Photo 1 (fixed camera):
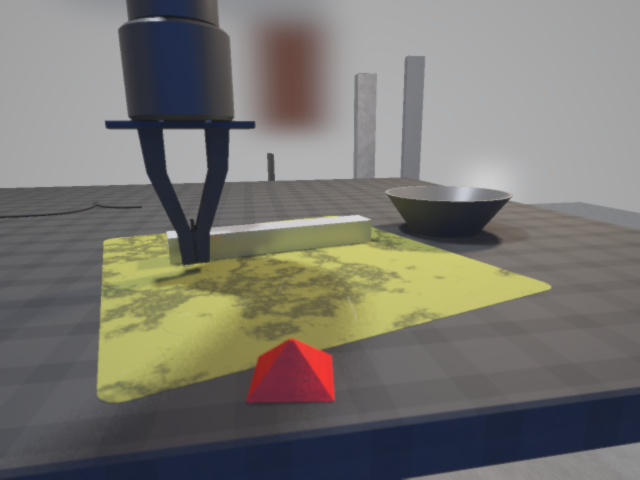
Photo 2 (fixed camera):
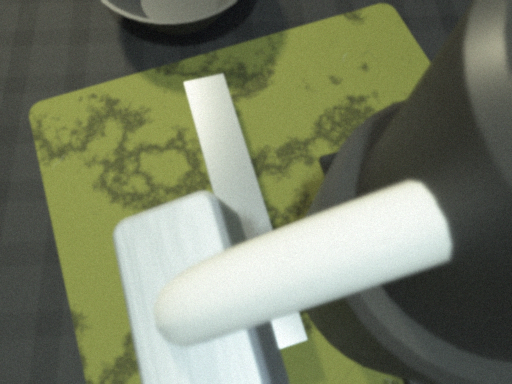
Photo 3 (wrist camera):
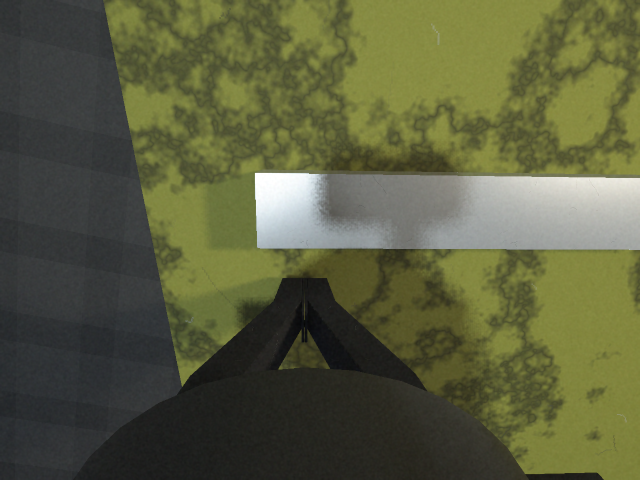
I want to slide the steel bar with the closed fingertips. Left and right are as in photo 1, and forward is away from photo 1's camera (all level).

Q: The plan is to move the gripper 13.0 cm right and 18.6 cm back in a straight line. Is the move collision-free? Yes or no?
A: No
